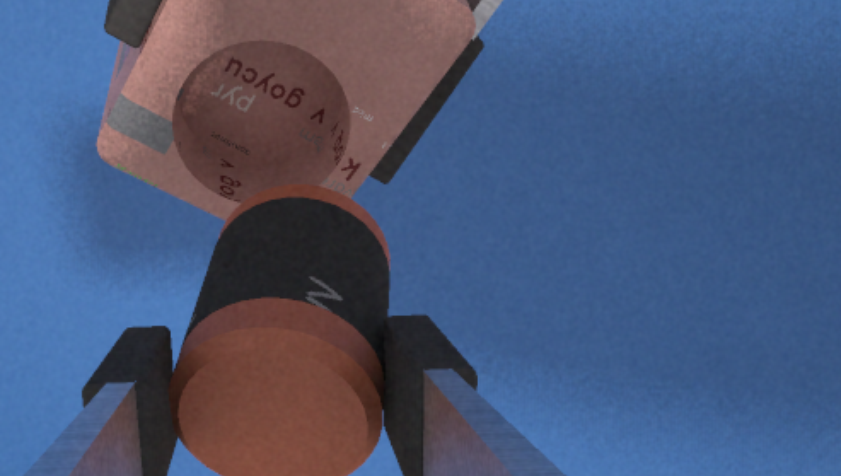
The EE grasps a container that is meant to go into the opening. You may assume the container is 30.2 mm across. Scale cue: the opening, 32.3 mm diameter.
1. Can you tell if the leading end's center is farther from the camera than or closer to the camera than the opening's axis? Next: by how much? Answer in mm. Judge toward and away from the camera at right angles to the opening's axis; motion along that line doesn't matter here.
farther, 14 mm
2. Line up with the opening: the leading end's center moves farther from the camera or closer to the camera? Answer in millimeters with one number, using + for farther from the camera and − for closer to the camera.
-14
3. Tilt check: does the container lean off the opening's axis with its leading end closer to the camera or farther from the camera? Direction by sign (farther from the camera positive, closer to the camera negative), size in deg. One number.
5
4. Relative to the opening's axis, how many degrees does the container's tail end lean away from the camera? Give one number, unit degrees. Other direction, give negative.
-5
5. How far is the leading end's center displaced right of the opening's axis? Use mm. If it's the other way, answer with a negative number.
6
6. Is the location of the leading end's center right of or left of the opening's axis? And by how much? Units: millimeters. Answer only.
right, 6 mm
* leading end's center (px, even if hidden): (303, 258)
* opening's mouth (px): (261, 128)
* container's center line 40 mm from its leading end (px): (275, 407)
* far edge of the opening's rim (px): (267, 204)
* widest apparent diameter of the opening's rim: 178 px
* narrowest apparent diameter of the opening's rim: 163 px
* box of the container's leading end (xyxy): [229, 189, 378, 319]
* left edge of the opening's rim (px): (173, 134)
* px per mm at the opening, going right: 5.5
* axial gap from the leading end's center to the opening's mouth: 21 mm
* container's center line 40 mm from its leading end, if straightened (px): (317, 424)
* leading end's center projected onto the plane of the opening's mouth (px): (298, 191)
